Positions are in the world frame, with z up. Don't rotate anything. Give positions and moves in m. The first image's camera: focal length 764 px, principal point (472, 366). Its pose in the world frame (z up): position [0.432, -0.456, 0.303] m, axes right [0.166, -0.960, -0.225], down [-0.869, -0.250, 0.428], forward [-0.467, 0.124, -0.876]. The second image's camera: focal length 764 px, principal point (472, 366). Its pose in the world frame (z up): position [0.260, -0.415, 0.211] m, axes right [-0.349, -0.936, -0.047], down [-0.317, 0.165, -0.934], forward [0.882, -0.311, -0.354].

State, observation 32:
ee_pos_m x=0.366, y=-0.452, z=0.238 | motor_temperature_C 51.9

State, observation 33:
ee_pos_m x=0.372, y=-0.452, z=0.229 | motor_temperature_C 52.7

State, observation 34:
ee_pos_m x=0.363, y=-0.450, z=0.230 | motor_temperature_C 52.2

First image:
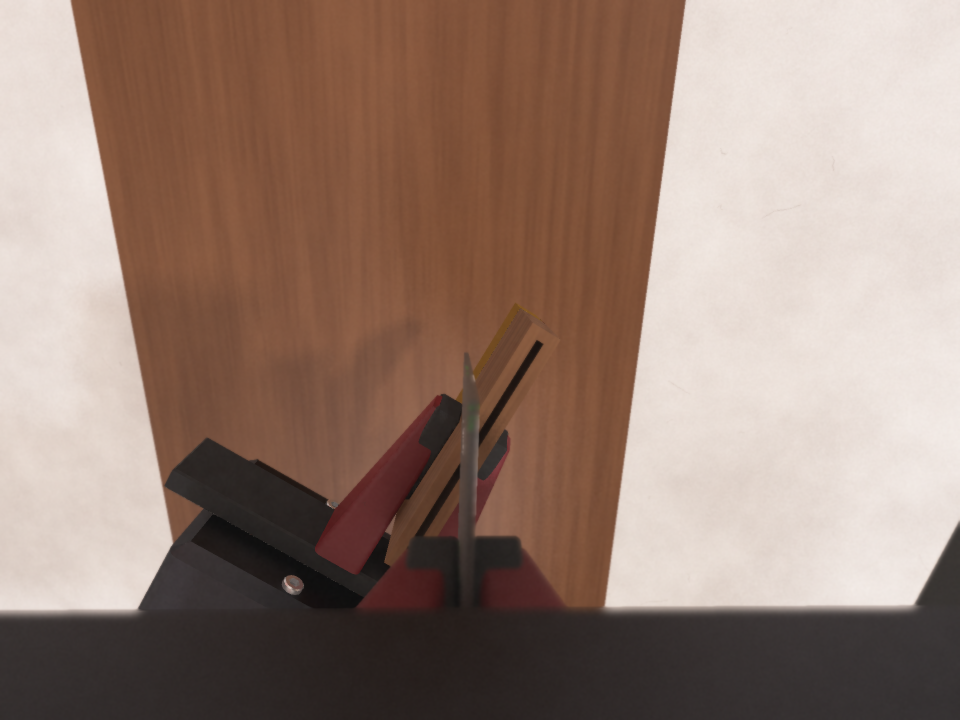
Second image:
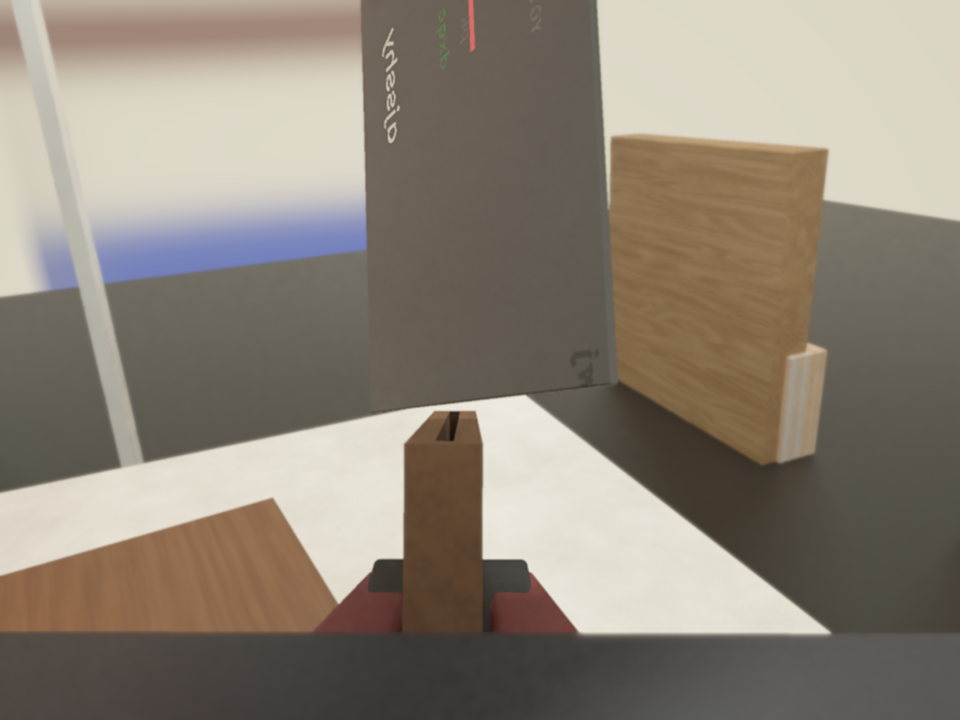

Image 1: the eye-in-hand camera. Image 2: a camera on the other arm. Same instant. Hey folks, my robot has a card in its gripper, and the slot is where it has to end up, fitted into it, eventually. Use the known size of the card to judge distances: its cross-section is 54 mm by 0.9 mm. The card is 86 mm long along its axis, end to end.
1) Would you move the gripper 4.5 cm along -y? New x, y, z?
x=0.363, y=-0.495, z=0.230
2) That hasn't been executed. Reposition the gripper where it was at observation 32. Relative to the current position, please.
x=0.003, y=-0.002, z=0.008
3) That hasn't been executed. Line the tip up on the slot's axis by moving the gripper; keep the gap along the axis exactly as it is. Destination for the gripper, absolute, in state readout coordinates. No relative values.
x=0.369, y=-0.450, z=0.228
